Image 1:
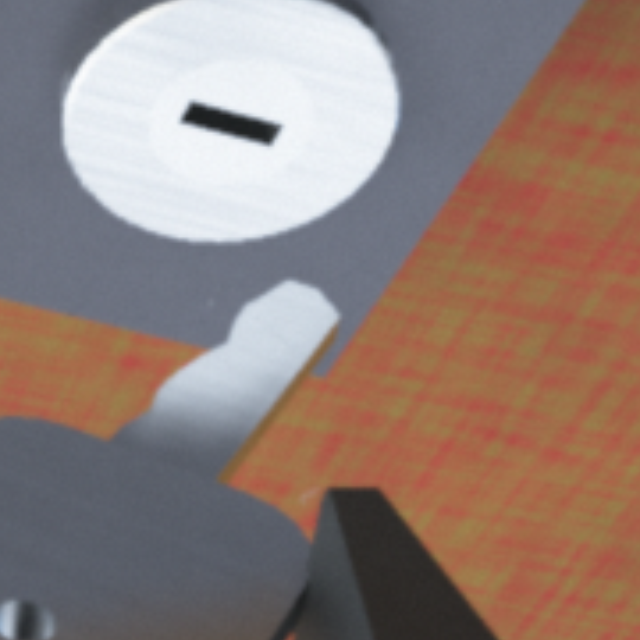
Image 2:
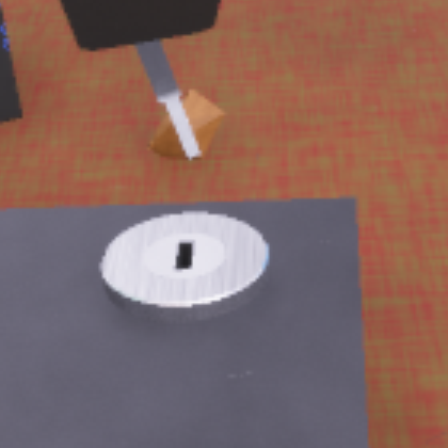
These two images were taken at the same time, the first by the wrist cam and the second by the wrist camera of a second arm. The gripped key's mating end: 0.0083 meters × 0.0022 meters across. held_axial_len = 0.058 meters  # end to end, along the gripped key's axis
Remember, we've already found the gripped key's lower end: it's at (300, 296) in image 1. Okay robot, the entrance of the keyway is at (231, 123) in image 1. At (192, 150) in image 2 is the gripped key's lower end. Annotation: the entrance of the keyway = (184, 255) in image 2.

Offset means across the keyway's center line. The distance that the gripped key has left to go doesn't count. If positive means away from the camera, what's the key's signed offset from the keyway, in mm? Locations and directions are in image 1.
+5 mm
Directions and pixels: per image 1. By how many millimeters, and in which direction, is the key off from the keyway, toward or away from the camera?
5 mm away from the camera
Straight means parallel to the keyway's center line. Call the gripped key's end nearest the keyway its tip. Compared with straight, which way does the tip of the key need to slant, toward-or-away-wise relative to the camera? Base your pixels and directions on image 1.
Toward the camera
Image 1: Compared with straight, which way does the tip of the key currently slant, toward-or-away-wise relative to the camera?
Away from the camera
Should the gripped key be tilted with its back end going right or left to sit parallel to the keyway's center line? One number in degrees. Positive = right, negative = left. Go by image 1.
23.9
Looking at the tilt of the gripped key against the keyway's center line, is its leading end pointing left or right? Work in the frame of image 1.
right
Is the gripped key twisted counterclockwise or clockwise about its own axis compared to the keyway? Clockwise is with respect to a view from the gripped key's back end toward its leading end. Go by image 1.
counterclockwise
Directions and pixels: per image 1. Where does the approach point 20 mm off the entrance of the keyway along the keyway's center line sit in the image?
(261, 285)
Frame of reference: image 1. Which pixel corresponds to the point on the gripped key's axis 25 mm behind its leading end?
(186, 437)
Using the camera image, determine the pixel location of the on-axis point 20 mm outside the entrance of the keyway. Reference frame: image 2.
(173, 150)
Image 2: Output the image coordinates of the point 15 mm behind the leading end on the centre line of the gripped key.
(172, 101)
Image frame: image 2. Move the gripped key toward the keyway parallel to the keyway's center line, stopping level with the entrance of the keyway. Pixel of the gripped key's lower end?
(201, 239)
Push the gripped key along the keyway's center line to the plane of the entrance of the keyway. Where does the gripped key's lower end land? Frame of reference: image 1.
(272, 157)
